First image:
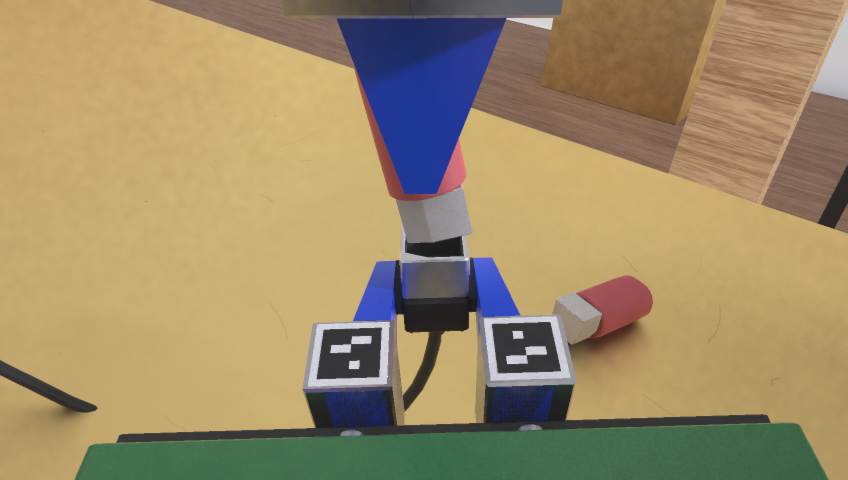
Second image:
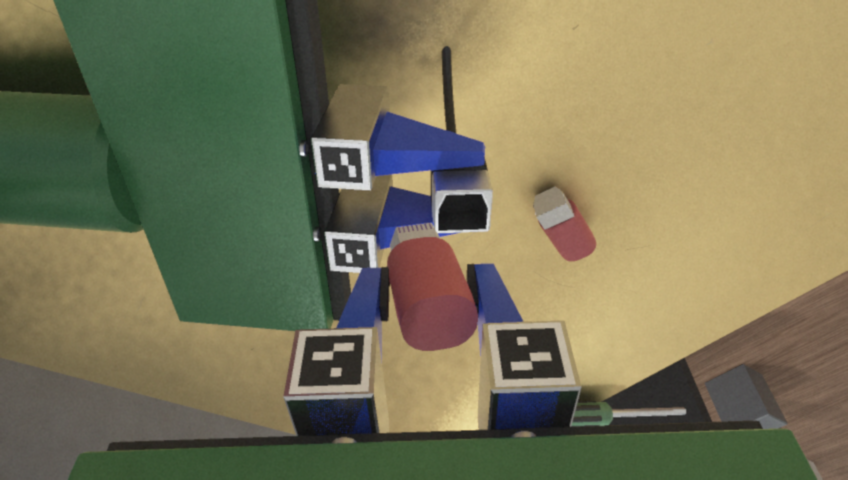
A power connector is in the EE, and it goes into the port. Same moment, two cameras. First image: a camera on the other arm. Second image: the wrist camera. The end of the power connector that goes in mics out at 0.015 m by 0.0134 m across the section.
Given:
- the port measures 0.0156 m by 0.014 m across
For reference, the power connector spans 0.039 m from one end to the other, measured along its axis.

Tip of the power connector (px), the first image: [438, 225]
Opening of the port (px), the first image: [433, 239]
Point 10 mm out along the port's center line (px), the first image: [432, 204]
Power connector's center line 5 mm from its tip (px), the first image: [433, 204]
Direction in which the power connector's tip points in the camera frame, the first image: [0.23, 0.87, 0.44]
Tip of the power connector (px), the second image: [415, 244]
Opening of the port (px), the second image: [463, 212]
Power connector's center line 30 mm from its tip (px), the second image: [433, 301]
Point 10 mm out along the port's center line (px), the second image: [466, 232]
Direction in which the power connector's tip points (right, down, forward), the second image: [-0.16, -0.47, 0.87]
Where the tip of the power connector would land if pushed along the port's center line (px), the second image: [413, 217]
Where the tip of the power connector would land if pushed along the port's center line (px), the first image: [440, 276]

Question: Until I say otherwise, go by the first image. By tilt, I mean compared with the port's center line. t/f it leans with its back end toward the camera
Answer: false

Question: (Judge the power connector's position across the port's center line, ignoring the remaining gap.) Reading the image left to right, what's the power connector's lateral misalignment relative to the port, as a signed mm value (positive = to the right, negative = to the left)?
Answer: +1.2 mm

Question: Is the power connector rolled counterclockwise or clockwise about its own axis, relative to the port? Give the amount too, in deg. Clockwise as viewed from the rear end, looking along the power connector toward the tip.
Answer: Counterclockwise, 2°

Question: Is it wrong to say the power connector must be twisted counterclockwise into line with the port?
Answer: Yes

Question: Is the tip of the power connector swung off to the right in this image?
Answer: Yes.

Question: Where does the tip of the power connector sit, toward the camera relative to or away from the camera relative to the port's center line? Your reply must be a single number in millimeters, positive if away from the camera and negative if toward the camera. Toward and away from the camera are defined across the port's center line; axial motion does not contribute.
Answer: -15.4

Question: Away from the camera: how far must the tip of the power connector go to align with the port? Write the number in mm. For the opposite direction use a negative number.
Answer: +15.4
